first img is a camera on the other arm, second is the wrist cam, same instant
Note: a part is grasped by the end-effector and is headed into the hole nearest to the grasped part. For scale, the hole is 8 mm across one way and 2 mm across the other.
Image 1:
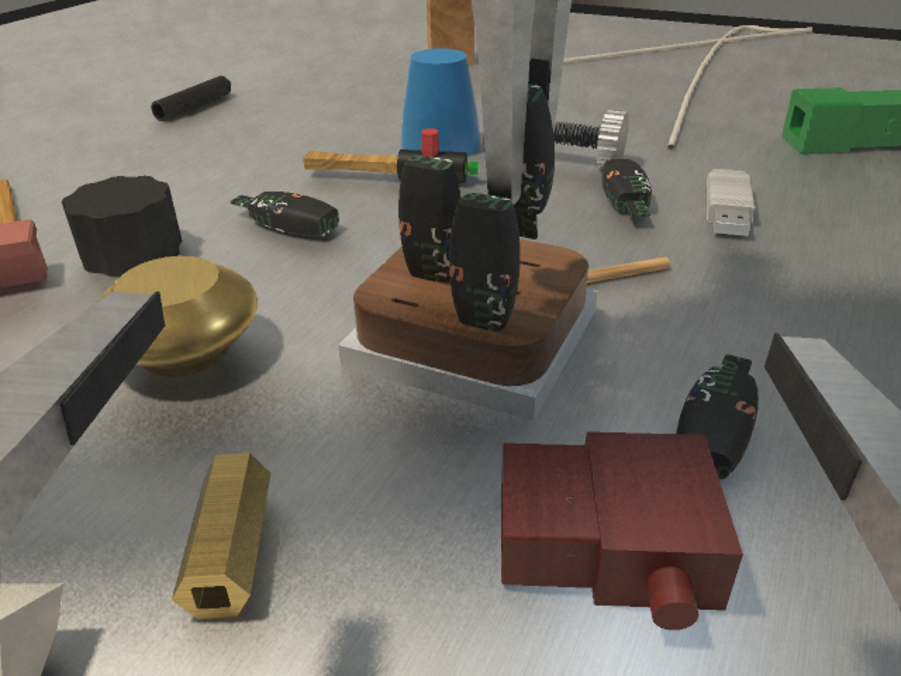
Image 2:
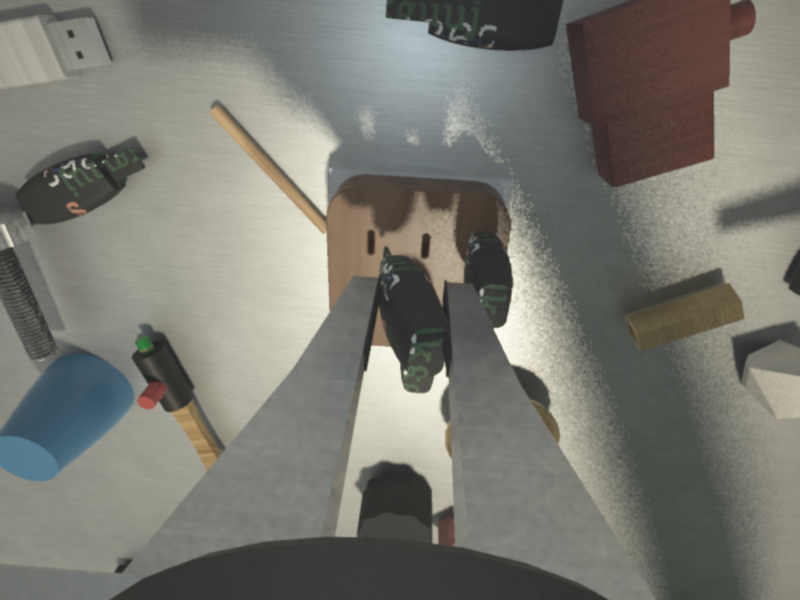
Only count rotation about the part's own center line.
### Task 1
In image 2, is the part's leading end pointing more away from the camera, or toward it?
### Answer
away
